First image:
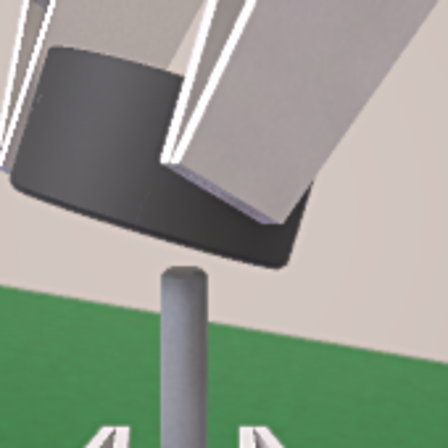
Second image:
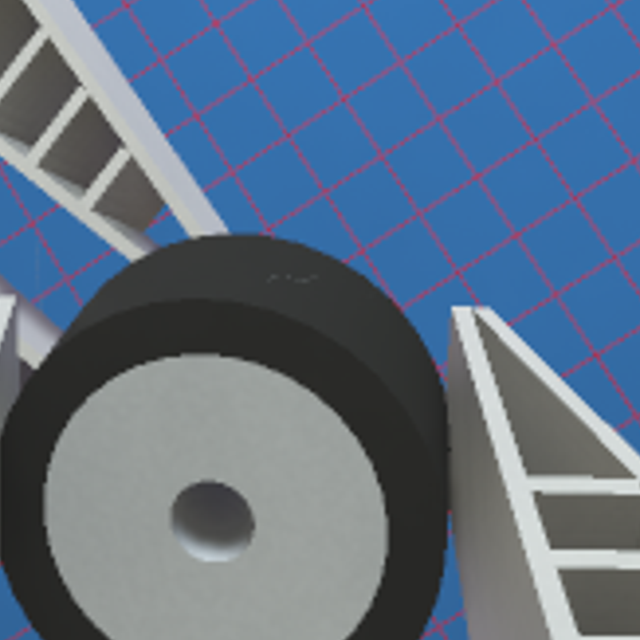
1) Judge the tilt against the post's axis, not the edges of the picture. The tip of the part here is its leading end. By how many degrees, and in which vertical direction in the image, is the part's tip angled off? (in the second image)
17° up

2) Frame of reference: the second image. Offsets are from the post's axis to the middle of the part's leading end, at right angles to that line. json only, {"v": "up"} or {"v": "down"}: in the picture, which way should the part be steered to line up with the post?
{"v": "down"}

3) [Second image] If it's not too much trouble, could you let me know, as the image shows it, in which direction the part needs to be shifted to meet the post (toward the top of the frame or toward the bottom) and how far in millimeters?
Toward the bottom of the frame, 4.5 mm

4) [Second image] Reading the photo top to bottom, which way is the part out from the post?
Toward the top

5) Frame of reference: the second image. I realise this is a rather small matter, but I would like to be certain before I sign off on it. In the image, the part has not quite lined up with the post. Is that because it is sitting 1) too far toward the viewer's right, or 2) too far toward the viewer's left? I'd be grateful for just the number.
1

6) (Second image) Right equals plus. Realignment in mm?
-1.4 mm

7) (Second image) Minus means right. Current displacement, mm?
-1.4 mm

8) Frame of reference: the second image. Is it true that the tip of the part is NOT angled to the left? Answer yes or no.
yes

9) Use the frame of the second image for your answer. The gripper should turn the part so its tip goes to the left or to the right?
So the tip goes to the left.
